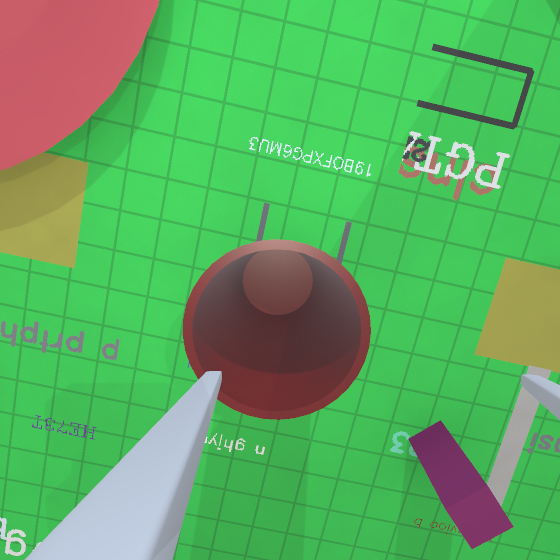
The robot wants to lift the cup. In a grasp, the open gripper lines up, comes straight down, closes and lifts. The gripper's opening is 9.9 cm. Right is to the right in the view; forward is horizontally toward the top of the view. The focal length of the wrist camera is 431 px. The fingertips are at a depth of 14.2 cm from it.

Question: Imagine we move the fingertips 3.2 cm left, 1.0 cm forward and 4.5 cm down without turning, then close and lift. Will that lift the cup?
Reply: Yes.
